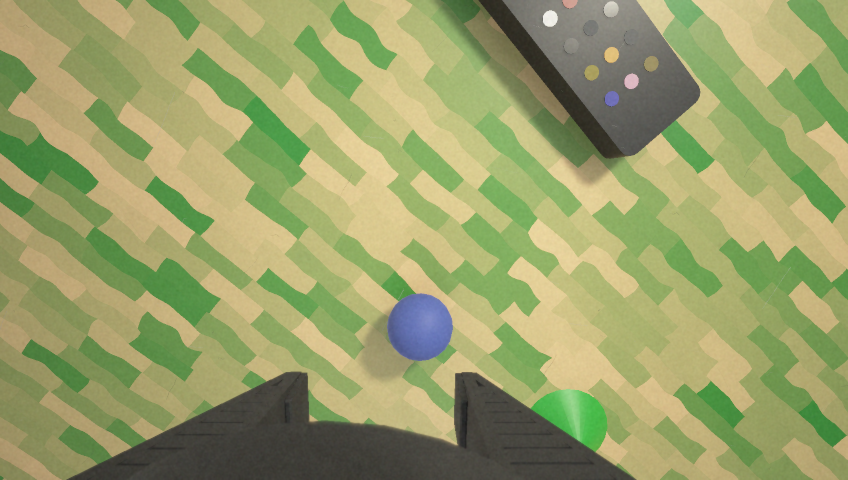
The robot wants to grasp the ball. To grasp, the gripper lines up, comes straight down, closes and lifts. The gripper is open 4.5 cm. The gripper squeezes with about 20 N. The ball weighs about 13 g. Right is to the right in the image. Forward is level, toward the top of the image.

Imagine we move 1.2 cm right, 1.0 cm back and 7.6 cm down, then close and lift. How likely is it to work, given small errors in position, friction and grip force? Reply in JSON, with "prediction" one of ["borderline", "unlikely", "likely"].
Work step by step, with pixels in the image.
Open fingertips: (375, 329) and (460, 330)
Their height above the table: 2.0 cm
Way in: clear.
The fingers overlap it by 1.5 cm from their tips.
Width at the pads: 3.3 cm
Once gripped, the pads press on it about 10° from head-on.
Weight: about 13 g
Center of mass: (420, 326), 0.1 cm horizontally from the middle of where it's gripped
The pads can hold that.
Answer: {"prediction": "likely"}

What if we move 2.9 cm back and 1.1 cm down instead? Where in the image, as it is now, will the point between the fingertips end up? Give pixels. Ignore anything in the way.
(386, 455)

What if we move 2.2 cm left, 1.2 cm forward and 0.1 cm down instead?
(310, 358)

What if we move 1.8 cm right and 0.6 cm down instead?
(437, 387)

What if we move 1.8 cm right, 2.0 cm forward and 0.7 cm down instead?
(438, 325)

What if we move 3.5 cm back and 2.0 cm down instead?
(388, 450)

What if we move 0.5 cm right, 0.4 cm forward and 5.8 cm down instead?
(404, 315)

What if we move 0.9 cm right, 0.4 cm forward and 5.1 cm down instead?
(413, 321)

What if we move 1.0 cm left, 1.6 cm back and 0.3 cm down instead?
(351, 439)
